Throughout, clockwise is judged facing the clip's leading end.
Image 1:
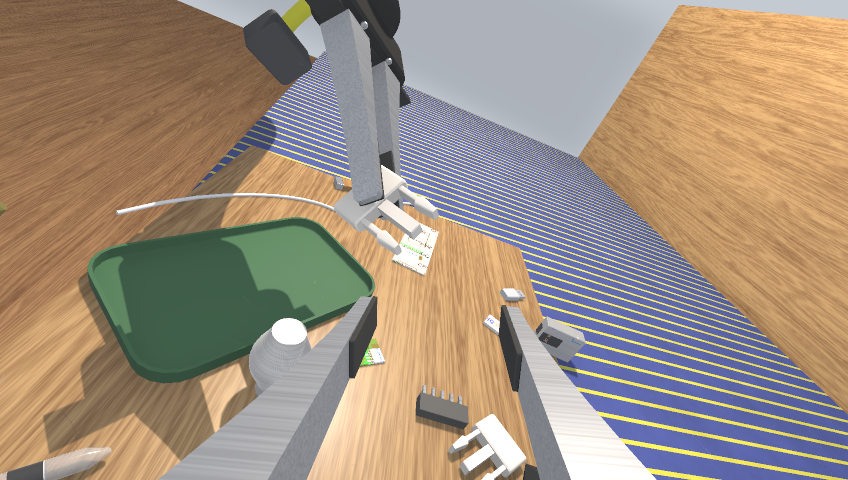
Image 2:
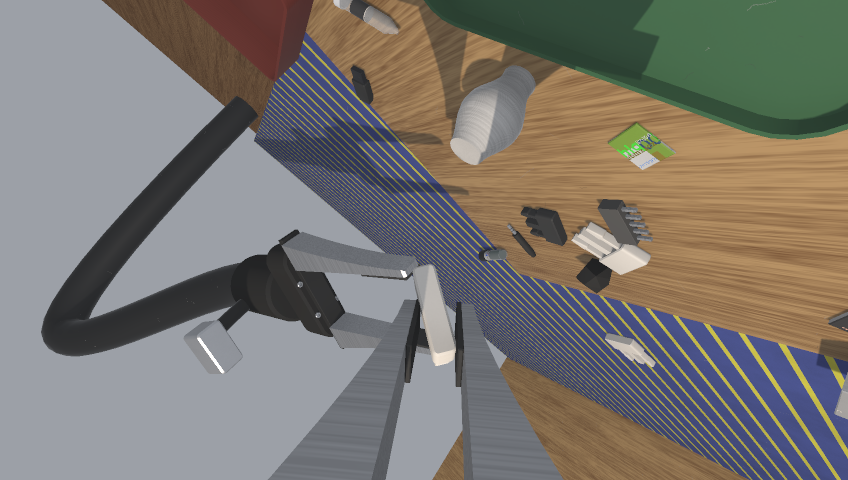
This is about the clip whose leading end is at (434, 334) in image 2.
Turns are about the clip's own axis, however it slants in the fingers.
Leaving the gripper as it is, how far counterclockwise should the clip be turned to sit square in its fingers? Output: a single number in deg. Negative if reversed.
18
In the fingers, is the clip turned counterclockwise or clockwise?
Clockwise
